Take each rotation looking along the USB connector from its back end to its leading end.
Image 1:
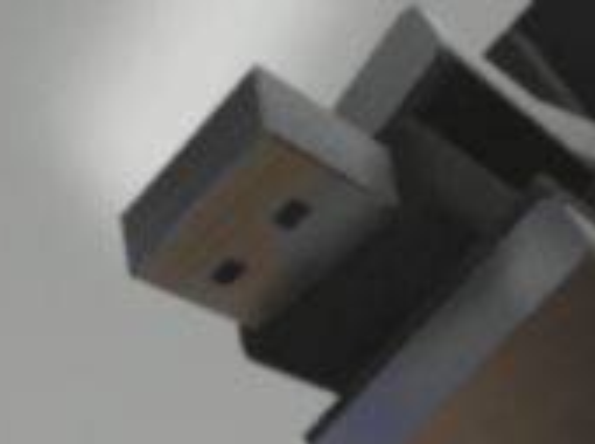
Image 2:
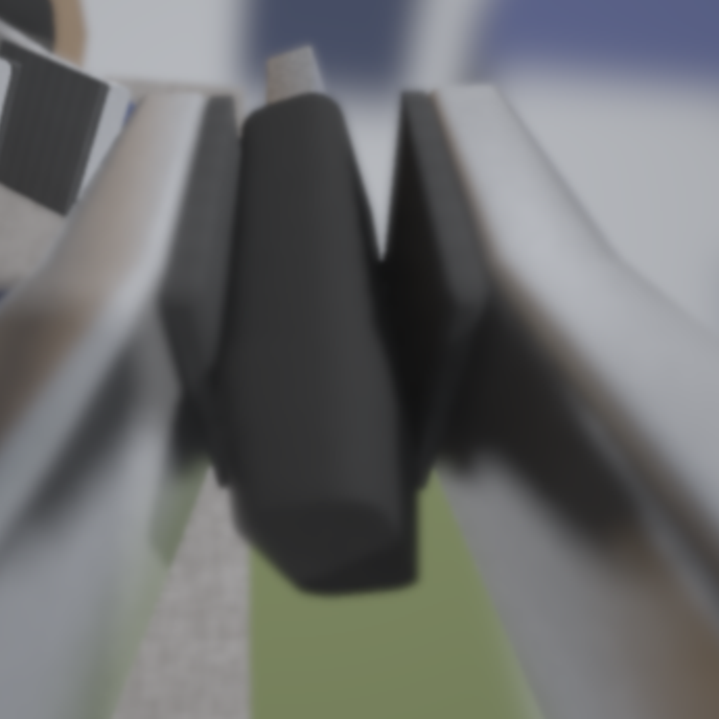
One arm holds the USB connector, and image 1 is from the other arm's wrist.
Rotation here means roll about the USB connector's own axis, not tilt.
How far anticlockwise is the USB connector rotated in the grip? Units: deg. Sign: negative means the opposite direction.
16

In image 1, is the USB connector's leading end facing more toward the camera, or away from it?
Toward

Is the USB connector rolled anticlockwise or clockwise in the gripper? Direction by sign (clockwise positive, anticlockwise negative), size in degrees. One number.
-16
